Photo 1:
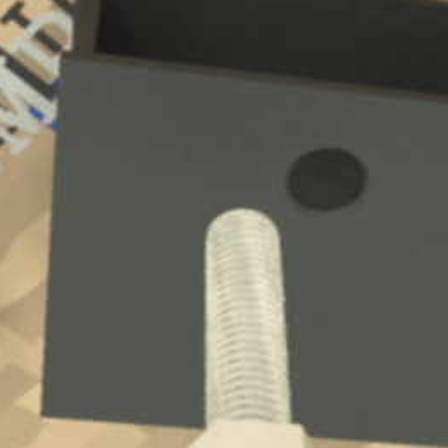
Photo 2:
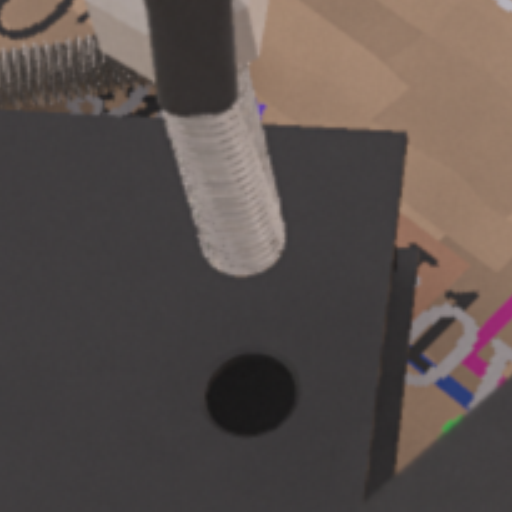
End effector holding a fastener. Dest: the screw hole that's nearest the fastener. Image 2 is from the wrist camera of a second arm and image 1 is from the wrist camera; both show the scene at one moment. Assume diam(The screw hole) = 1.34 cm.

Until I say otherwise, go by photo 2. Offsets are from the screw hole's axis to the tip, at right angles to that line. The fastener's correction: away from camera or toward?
Toward the camera.
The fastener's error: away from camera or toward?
Away from the camera.
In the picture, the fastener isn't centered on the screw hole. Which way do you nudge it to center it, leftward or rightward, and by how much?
Leftward, 4.9 mm
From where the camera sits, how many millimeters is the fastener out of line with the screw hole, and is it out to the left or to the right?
4.9 mm, to the right
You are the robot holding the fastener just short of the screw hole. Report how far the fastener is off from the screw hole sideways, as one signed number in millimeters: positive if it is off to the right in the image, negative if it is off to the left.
+4.9 mm
